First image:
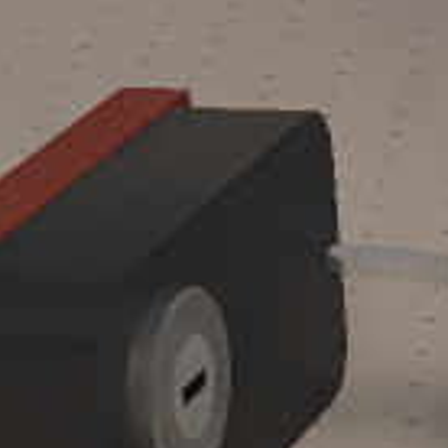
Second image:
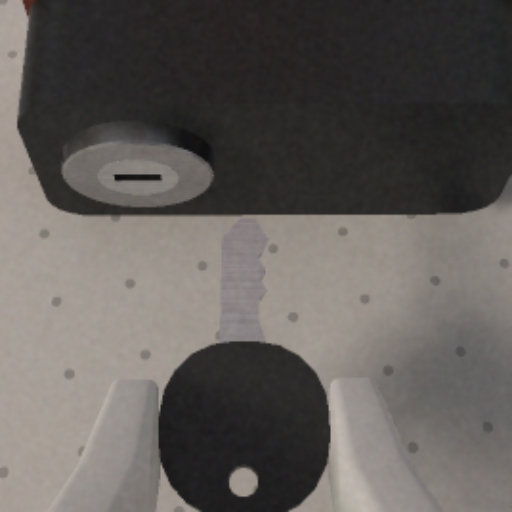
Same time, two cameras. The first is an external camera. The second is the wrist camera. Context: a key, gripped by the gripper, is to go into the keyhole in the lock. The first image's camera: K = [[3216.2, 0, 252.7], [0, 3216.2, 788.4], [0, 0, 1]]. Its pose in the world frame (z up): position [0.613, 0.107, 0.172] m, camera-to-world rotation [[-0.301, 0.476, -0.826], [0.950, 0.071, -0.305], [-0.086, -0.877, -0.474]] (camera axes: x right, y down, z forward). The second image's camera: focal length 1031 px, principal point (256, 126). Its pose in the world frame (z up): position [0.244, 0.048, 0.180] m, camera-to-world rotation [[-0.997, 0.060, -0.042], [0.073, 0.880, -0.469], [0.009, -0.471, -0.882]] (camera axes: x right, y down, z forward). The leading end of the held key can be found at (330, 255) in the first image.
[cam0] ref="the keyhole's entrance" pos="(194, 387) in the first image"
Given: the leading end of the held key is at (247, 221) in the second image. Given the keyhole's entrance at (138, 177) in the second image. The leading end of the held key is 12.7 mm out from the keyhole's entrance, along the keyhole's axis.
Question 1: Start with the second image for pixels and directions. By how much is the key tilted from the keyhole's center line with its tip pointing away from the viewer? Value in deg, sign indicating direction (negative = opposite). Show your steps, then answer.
If it were straight, the key would be seen about 67° from end-on
It's seen about 70° from end-on
Its back end leans 70 - 67 = 3° away from the viewer, so its tip points toward the viewer
Answer: -3

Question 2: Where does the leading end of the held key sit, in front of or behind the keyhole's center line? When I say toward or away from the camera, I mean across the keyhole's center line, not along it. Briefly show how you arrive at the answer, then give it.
The second image: tip at (247, 221), keyhole at (138, 177)
The first image: tip at (330, 255), keyhole at (194, 387)
Let g be the gap along the axis, d the offset away from the second image's camera, and s the offset to the right in the second image
s ≈ 17.3 mm
In the second image it looks 5.8 mm out along the axis: 0.91 g + 0.42 d - 0.02 s = 5.8
In the first image it looks -17.6 mm across the axis (down is positive): 0.94 d - 0.34 s = -17.6
Solving: g = 12.5 mm, d = -12.5 mm
Answer: in front

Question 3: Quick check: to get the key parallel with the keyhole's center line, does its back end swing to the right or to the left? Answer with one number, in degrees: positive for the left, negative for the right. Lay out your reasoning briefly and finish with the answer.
Tip at (247, 221)
30 mm back along its center line: (244, 427)
If it were straight, that would be at (248, 425)
The difference has a component of 3.6 px to the left
At about 7.29 px/mm, that's 3.6 / 7.29 = 0.5 mm
Its back end leans asin(0.5 / 30) = 1° that way, so its tip points to the right
Answer: -1

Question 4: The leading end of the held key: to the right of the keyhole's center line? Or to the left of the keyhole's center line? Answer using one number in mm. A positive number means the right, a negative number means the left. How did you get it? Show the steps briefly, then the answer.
Tip at (247, 221), keyhole at (138, 177)
Gap along the axis ≈ 12.7 mm
Pushed straight in, it lands at (246, 145)
Its miss has a component of 108.0 px to the right
Scale that way ≈ 6.24 px/mm
Offset = 108.0 / 6.24 = 17.3 mm
Answer: 17.3
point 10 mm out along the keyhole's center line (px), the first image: (268, 391)
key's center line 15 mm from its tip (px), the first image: (442, 266)
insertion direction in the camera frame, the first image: [-0.93, -0.10, 0.36]
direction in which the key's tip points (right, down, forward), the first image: [-0.92, -0.15, 0.35]
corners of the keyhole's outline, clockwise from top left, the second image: (113, 174), (161, 174), (162, 180), (115, 180)
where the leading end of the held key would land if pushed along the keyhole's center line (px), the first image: (238, 251)
